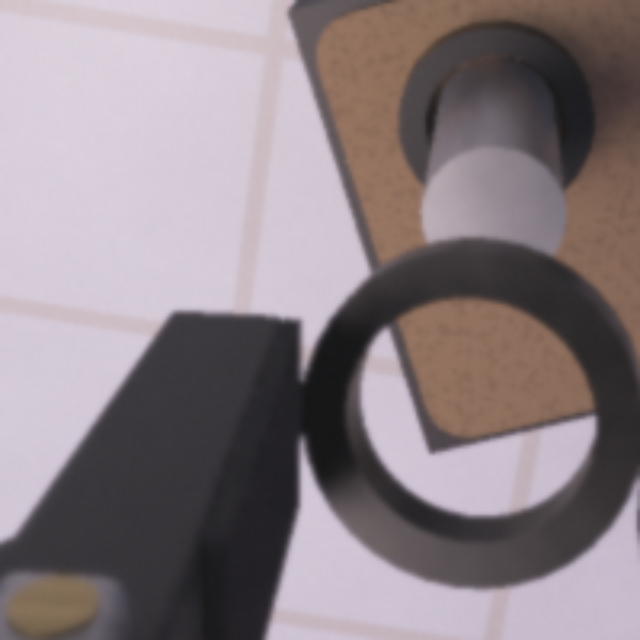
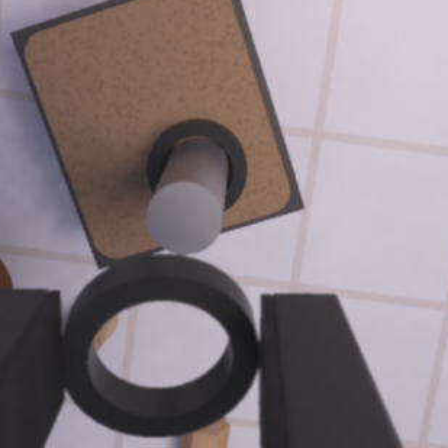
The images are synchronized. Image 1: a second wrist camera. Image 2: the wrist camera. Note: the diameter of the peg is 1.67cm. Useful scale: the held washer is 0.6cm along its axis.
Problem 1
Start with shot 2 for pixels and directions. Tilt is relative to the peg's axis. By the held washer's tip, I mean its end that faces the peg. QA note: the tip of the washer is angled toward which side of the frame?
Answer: Left
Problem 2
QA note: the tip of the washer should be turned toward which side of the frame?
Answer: Right
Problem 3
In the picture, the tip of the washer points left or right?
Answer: left
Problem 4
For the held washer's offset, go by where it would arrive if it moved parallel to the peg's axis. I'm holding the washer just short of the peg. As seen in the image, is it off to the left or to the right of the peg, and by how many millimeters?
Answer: To the right, 1.1 mm
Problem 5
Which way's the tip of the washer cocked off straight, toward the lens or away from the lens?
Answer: Toward
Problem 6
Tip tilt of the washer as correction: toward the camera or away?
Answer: As correction, the tip should be tilted 8° away from the camera.
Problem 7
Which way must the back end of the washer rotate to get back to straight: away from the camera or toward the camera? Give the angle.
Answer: Toward the camera, 8°
